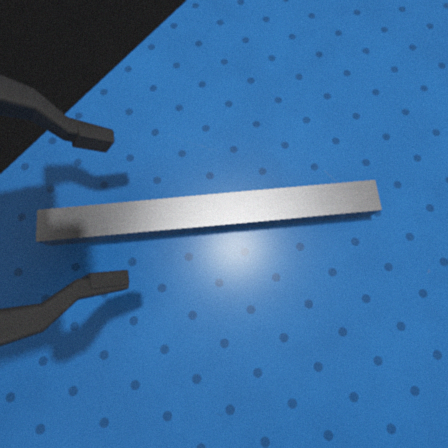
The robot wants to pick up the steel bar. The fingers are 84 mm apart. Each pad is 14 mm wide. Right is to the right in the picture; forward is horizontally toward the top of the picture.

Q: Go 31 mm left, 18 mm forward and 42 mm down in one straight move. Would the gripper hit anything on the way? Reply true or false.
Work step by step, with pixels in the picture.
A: Path of the gripper's tip: (116, 206) to (96, 199)
Height above the table: 58 mm to 16 mm
Nothing is in the way.
Answer: false
